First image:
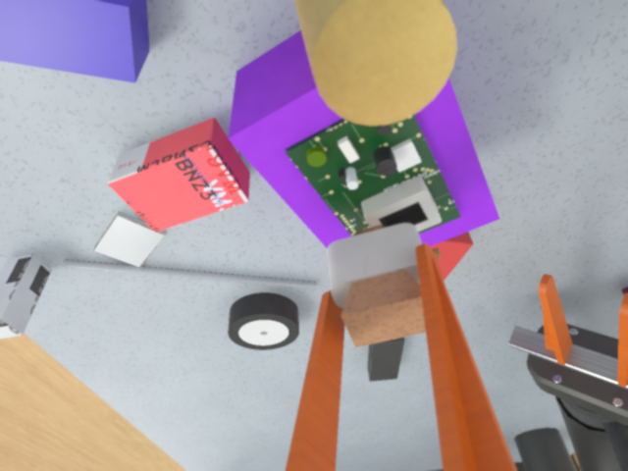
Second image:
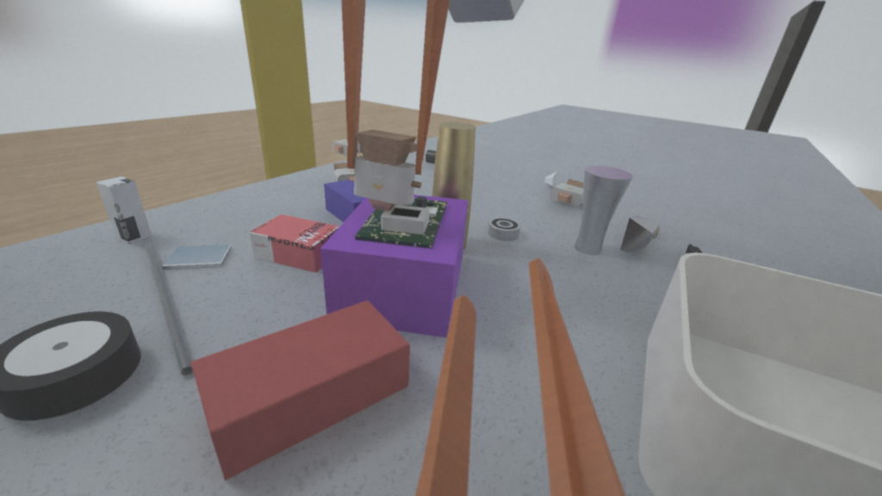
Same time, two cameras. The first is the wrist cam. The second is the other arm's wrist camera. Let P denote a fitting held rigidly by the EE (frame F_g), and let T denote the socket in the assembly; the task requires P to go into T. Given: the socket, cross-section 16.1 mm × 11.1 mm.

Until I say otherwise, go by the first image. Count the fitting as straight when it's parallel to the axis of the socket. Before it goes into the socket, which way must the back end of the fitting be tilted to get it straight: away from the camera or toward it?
The back end must be tilted 5° away from the camera.
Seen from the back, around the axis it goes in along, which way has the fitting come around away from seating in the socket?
Clockwise
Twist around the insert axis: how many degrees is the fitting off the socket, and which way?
13°, clockwise
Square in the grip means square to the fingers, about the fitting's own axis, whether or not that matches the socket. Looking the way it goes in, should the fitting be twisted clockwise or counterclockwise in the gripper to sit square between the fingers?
It should be twisted counterclockwise in the gripper.
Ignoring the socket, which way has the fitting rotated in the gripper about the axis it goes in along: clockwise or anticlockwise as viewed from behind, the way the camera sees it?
clockwise
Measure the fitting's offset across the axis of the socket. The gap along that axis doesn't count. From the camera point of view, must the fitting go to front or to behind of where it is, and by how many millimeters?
To front, 2.7 mm
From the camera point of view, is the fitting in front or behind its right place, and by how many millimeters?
Behind, 2.7 mm
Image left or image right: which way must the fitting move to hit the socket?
Image right
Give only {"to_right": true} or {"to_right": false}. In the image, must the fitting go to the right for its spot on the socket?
{"to_right": true}
